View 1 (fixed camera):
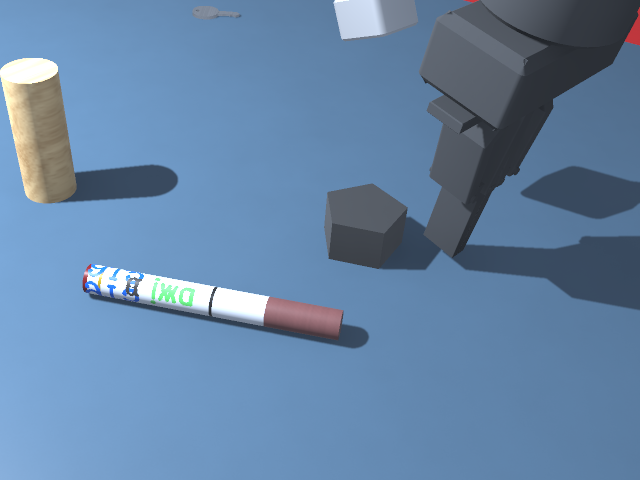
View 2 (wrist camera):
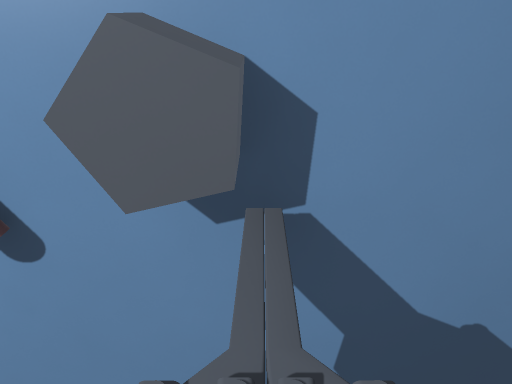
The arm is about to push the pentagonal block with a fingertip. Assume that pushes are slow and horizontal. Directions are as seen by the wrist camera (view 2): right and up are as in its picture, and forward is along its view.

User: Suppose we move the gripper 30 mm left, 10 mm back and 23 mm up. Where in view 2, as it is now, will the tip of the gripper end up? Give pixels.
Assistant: [162, 163]

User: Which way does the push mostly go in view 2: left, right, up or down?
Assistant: left

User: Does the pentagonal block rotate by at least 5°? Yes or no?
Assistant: Yes

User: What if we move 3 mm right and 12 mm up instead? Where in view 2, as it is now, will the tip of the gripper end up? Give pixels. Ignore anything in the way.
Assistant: [274, 199]

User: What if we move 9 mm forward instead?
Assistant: [263, 232]
